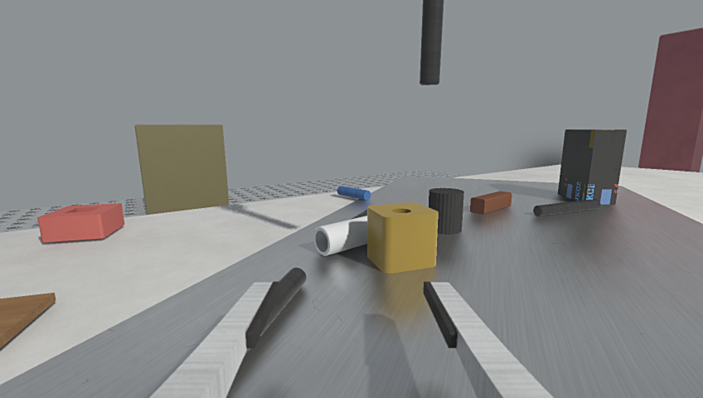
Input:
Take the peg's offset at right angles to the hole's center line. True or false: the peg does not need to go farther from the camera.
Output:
False
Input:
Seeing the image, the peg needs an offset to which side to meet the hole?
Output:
The left
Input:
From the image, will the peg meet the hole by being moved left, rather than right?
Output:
Yes
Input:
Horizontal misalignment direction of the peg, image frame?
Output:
right
